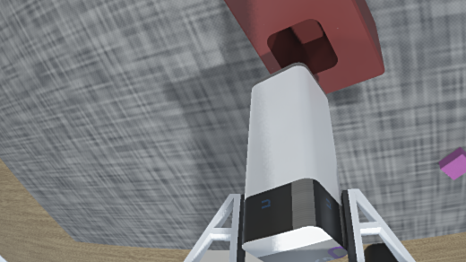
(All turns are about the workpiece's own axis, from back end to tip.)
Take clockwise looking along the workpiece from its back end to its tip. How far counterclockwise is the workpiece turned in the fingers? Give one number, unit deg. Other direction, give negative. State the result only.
+28
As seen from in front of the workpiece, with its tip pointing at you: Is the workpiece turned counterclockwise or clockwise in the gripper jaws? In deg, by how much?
Clockwise, 28°
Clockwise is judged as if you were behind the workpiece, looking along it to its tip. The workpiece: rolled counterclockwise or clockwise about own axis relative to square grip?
Counterclockwise
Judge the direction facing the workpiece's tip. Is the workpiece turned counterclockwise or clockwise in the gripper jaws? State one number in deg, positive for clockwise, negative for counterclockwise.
+28
